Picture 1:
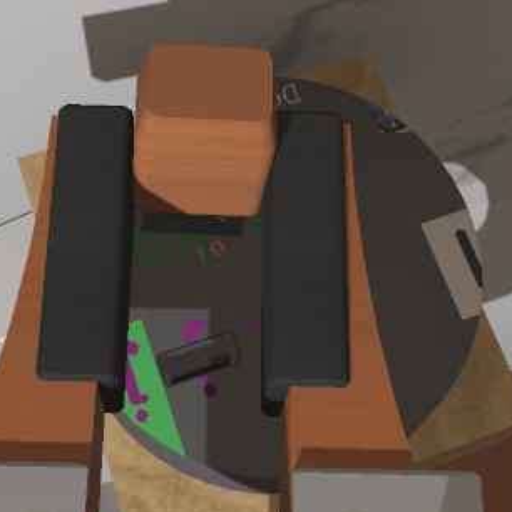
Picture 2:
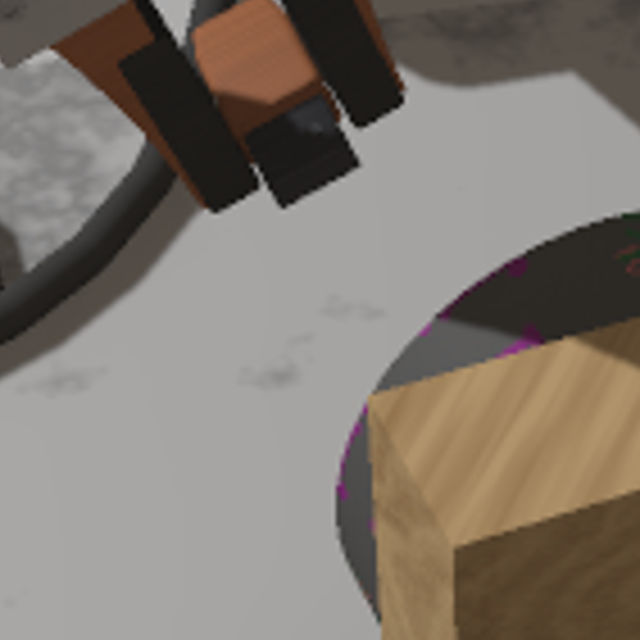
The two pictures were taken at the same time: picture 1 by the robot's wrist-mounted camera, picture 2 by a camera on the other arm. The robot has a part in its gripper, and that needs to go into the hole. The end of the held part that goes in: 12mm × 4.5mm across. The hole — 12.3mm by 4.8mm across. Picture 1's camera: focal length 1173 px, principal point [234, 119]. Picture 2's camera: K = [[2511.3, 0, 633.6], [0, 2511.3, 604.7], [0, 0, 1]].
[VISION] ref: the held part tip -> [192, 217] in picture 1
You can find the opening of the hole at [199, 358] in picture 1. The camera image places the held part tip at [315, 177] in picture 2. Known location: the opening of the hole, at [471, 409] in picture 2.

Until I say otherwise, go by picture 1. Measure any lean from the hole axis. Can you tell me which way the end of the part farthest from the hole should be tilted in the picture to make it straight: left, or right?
Left

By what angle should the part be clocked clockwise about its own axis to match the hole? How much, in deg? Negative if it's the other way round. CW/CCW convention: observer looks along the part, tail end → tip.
-20.3

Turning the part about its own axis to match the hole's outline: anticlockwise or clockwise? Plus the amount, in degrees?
20.3° anticlockwise

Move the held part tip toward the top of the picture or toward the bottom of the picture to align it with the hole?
Down

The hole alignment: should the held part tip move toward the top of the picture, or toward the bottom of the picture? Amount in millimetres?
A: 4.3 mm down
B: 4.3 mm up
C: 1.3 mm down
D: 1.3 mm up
A

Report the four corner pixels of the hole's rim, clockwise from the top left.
[157, 356], [230, 332], [240, 360], [166, 385]

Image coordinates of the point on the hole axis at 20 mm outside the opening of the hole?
[201, 324]

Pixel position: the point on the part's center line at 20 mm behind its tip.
[201, 146]

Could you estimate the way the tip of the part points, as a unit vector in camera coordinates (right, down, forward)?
[-0.08, 0.44, 0.89]

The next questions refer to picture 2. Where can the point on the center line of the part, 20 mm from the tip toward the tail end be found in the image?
[269, 89]

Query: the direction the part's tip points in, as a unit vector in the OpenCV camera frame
[0.38, 0.70, -0.61]

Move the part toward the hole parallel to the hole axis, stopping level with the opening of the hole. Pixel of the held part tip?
[470, 438]

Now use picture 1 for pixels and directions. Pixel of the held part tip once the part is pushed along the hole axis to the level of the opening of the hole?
[189, 332]

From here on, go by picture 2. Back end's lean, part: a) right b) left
a

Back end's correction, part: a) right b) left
b

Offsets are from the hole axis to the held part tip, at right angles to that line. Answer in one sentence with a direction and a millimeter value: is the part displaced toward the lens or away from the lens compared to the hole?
It is displaced 4.3 mm away from the lens.

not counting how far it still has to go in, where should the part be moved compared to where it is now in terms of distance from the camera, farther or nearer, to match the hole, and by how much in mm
nearer, 4.3 mm
